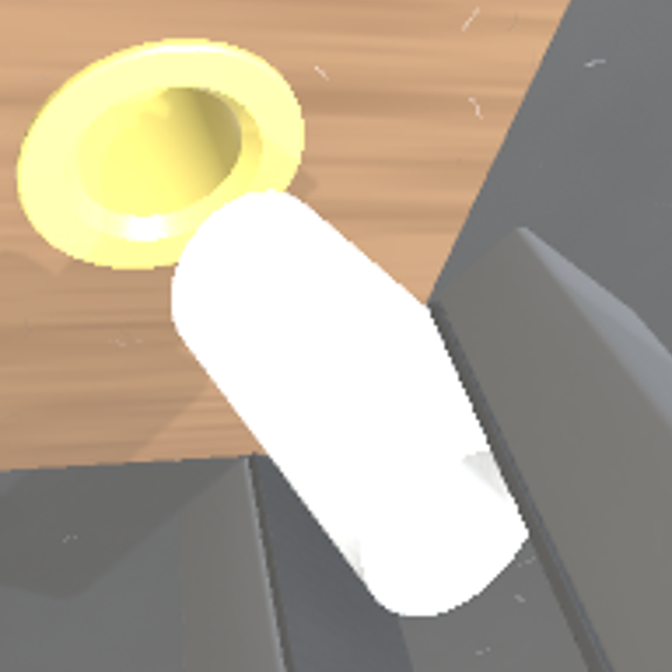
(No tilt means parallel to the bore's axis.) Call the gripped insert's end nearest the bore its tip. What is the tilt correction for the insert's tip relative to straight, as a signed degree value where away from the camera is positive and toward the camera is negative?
-10°
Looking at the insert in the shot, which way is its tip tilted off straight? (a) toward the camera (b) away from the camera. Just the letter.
b
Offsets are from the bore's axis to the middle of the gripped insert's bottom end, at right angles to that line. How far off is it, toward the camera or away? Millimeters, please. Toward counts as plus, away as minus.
-3.2 mm
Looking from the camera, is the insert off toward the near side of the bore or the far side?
Far side
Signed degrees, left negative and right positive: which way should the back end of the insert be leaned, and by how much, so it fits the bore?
-18°
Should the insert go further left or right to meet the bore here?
left
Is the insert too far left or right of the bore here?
right
